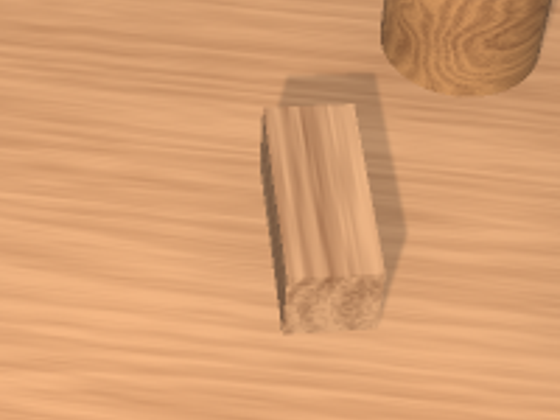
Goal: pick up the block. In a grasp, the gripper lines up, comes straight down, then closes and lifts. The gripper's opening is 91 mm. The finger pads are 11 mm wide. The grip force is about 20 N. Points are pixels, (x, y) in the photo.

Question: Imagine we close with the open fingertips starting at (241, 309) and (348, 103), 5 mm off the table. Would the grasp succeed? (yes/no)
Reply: no
